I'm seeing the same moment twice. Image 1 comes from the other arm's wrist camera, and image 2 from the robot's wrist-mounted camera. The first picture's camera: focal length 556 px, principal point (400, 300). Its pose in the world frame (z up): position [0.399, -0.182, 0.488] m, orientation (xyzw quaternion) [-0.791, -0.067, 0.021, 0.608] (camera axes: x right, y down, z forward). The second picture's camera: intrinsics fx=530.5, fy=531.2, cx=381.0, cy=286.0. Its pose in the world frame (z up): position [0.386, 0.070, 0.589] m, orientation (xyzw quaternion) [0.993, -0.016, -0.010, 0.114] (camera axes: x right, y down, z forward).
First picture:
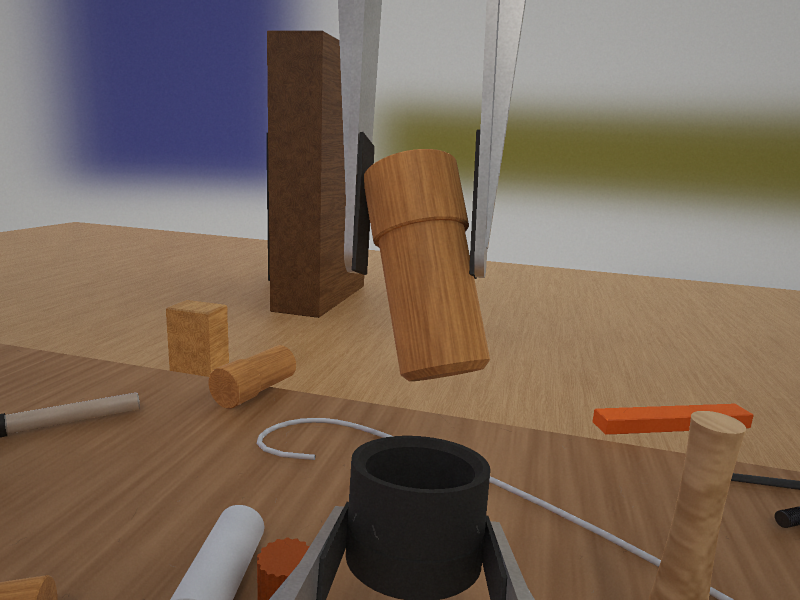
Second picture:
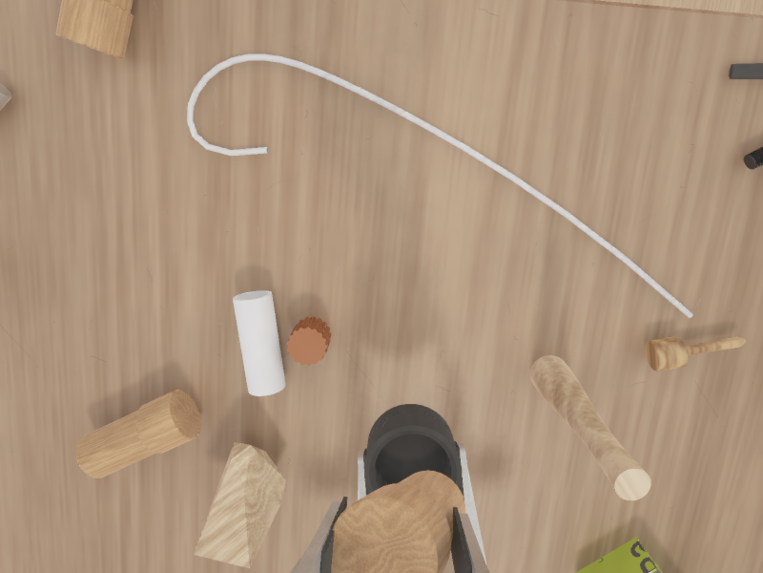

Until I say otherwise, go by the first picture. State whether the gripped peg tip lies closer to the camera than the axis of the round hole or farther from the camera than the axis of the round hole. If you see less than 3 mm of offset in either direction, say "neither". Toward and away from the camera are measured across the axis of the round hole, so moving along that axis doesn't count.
neither

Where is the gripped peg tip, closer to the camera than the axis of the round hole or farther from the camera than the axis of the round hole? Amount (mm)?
1.1 mm closer

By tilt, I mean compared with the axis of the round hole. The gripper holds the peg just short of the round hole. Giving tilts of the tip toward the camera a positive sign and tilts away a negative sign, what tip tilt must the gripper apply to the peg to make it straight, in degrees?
-17°

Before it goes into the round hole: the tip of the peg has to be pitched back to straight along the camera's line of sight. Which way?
Away from the lens

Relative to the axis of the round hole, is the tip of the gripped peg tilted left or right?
Right

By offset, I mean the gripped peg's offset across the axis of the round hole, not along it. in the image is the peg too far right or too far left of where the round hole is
too far right

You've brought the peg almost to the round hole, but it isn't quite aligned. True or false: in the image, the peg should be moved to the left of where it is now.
True
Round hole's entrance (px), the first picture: (420, 460)
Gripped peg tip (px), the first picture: (446, 375)
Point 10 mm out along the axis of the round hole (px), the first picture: (423, 425)
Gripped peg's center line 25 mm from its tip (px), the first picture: (430, 284)
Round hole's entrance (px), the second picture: (413, 473)
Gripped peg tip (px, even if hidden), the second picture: (431, 507)
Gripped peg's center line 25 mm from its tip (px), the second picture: (413, 524)
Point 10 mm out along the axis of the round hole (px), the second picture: (414, 485)
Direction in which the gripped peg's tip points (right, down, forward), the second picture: [0.29, 0.19, 0.94]
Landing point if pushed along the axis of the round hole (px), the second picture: (426, 475)
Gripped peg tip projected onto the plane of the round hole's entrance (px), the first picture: (439, 464)

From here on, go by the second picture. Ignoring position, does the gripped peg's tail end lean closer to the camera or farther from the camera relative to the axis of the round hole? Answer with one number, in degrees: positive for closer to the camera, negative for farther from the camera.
+18

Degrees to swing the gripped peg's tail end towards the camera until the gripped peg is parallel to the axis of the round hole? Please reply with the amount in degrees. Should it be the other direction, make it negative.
-18
